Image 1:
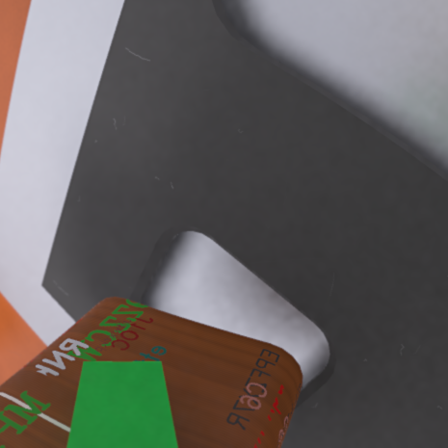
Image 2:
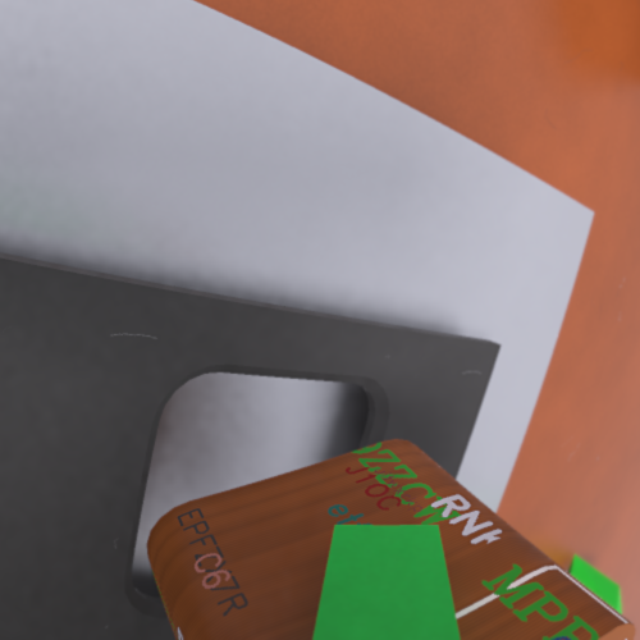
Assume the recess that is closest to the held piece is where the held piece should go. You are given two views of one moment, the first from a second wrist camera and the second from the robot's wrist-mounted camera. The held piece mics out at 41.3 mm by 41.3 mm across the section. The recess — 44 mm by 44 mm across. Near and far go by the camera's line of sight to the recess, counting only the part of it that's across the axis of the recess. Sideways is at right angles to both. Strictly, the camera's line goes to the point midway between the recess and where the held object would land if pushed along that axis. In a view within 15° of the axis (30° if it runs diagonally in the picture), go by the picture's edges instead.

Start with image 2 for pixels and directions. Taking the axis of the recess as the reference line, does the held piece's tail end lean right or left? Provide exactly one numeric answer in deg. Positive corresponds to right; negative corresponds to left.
-10

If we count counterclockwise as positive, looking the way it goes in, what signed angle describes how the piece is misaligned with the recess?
23°

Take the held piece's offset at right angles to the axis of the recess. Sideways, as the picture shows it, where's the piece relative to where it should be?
Too far left

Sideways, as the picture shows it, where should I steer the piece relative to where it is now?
Further right
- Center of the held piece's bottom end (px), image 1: (185, 401)
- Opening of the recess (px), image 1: (212, 346)
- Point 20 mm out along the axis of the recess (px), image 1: (158, 396)
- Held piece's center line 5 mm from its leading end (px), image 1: (173, 418)
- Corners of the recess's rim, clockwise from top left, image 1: (177, 218), (342, 354), (238, 444), (118, 334)
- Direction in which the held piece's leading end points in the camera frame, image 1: [0.52, -0.28, 0.81]
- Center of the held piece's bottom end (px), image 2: (303, 578)
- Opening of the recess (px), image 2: (266, 500)
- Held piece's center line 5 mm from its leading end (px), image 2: (318, 600)
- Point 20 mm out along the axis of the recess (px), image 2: (338, 565)
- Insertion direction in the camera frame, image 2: [-0.66, -0.23, 0.71]
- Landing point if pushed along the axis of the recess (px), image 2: (239, 515)
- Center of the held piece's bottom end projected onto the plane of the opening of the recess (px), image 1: (233, 353)
